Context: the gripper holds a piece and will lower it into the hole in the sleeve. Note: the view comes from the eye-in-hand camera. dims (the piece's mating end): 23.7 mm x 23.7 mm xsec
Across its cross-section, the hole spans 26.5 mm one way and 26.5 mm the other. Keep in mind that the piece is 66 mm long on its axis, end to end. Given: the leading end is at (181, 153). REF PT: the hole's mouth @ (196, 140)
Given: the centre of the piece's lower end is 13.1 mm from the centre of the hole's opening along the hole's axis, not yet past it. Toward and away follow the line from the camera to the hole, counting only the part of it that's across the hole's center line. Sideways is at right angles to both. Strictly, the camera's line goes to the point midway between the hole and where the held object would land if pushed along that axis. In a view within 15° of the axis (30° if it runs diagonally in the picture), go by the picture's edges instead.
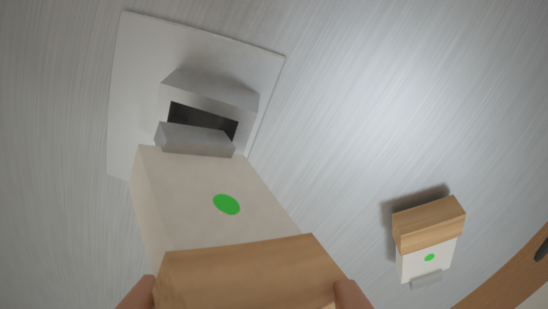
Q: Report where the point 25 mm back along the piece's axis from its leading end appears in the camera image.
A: (206, 205)
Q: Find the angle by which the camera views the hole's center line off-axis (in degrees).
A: 33
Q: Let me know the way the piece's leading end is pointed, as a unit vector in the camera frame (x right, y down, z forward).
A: [-0.50, -0.58, 0.64]
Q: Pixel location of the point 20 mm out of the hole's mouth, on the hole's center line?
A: (183, 170)
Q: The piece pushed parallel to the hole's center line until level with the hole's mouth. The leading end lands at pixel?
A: (190, 135)
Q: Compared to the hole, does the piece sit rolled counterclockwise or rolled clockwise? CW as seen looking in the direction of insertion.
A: clockwise
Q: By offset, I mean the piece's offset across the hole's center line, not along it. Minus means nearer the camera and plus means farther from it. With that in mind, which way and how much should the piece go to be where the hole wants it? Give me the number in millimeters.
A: +0.9 mm
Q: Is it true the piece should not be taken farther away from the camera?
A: No
